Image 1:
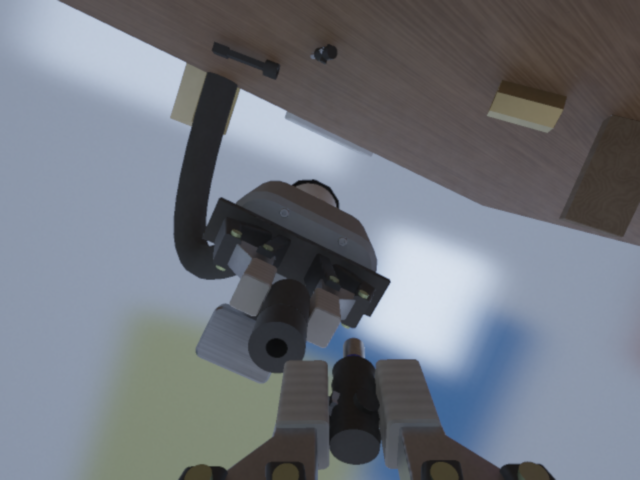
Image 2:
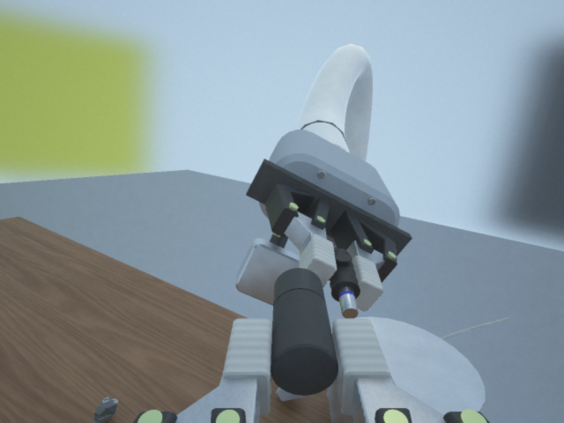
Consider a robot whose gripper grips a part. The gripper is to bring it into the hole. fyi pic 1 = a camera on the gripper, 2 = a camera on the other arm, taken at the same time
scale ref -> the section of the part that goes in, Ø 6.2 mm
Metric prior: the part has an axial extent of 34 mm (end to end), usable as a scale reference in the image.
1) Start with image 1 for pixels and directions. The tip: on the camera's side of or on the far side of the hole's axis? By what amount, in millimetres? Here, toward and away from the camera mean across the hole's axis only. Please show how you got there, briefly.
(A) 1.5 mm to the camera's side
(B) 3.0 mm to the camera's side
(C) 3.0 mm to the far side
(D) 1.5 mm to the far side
Tip at (353,345), hole at (276,348)
Gap along the axis ≈ 1.4 mm
Pushed straight in, it lands at (353,343)
Its miss has a component of 8.8 px towards the camera
Scale that way ≈ 2.96 px/mm
Offset = 8.8 / 2.96 = 3.0 mm
Answer: B
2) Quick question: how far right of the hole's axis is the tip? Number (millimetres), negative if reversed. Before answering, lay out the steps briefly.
Tip at (353,345), hole at (276,348)
Gap along the axis ≈ 1.4 mm
Pushed straight in, it lands at (353,343)
Its miss has a component of 76.3 px right
Scale that way ≈ 3.31 px/mm
Offset = 76.3 / 3.31 = 23.1 mm
Answer: 23.1
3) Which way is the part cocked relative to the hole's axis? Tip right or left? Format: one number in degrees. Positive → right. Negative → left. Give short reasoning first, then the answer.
Tip at (353,345)
30 mm back along its center line: (354,432)
If it were straight, that would be at (363,417)
The difference has a component of 7.5 px left
At about 4.5 px/mm, that's 7.5 / 4.5 = 1.7 mm
Its tail end leans asin(1.7 / 30) = 3° that way, so its tip points right
Answer: 3
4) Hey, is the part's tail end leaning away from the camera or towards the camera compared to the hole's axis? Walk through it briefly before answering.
If it were straight, the part would be seen about 31° from end-on
It's seen about 39° from end-on
Its tail end leans 39 - 31 = 8° away from the camera, so its tip points towards the camera
Answer: Away
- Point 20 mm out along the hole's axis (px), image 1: (266,390)
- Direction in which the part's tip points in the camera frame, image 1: [0.08, -0.39, 0.92]
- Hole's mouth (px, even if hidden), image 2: (298,289)
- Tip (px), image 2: (350,313)
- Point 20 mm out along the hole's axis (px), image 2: (296,261)
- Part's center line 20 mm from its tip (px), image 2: (342,277)
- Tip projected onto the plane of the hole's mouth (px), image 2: (351,316)
